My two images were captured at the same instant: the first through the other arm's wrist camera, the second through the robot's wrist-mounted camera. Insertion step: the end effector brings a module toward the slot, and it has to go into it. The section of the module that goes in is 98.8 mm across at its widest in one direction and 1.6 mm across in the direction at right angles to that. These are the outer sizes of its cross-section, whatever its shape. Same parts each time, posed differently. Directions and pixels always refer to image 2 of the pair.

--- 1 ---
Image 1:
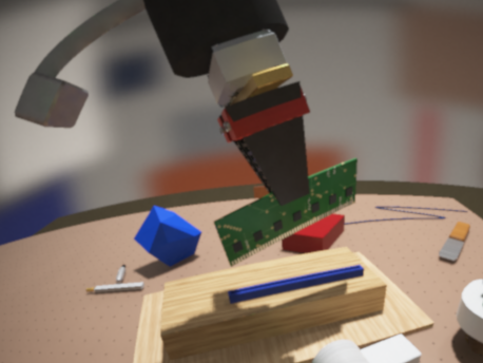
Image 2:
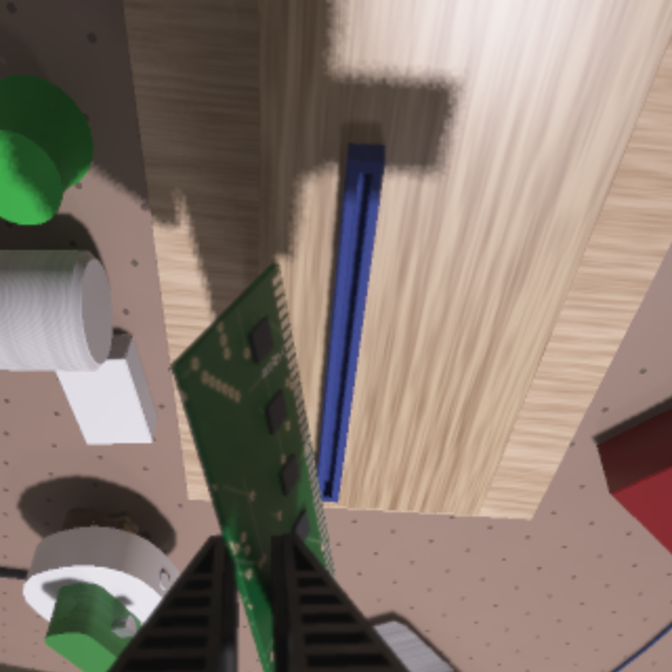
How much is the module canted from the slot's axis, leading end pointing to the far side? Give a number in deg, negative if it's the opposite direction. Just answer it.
10

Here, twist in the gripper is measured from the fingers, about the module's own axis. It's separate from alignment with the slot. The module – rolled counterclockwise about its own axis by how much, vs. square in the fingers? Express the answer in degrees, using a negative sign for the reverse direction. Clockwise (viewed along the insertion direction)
12

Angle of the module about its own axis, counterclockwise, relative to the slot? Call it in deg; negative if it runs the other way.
15

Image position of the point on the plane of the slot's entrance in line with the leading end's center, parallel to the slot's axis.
[321, 368]

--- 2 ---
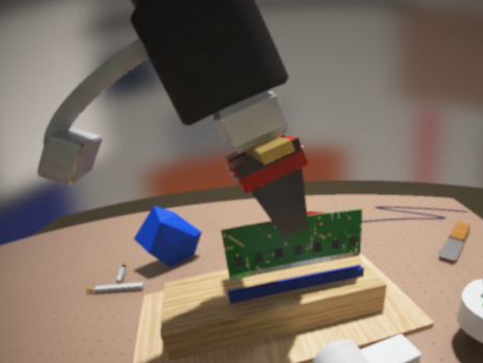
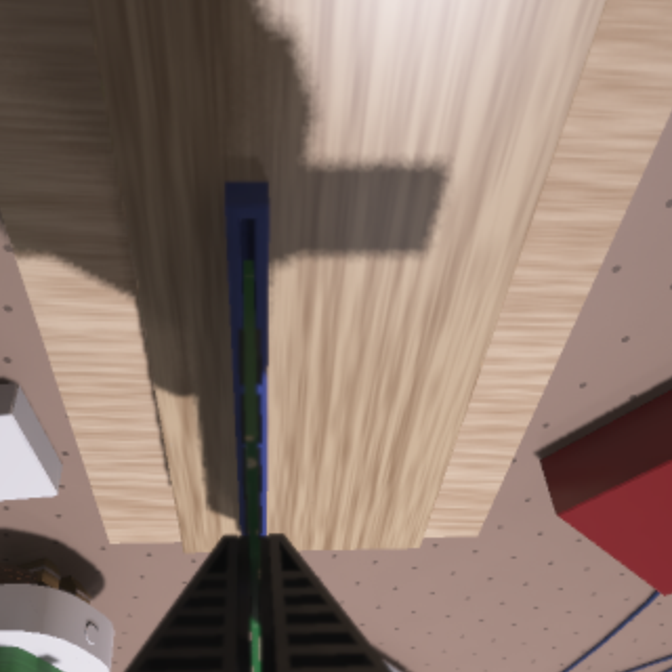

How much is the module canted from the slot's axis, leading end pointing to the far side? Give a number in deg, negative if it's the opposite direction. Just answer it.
0

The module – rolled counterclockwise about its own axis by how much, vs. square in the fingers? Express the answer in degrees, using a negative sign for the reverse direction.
0

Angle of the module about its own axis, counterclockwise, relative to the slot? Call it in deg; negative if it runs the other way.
0

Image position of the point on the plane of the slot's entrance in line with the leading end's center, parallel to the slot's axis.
[251, 427]

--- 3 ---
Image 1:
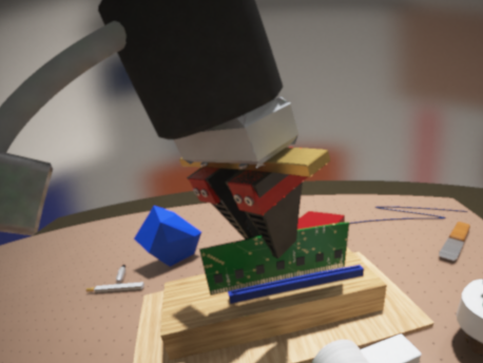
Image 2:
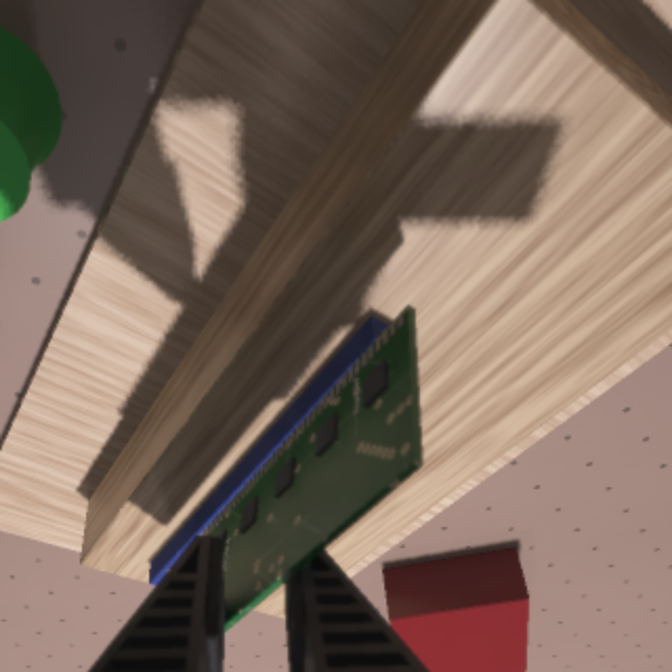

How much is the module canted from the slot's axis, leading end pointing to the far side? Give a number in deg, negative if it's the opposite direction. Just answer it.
5

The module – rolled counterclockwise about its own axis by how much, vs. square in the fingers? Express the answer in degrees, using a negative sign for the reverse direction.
-31

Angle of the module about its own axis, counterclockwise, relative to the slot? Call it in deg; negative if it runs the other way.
1

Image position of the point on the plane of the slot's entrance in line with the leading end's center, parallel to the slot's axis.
[262, 449]

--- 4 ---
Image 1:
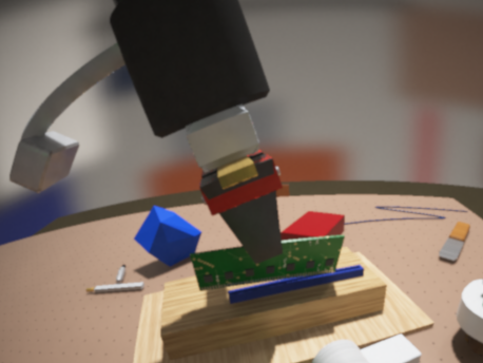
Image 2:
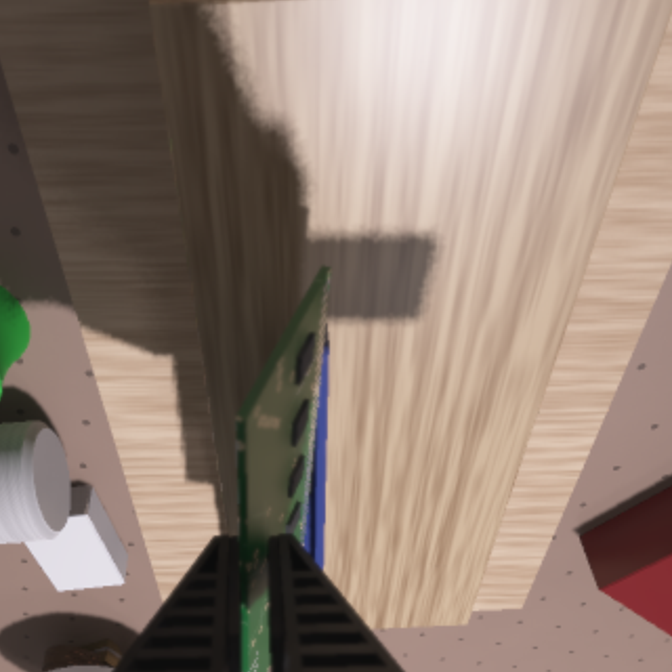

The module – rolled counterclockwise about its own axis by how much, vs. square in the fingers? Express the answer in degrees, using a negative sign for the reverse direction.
-1

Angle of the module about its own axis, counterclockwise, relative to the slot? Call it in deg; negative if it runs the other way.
-4

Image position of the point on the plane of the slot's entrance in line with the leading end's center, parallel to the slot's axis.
[306, 460]
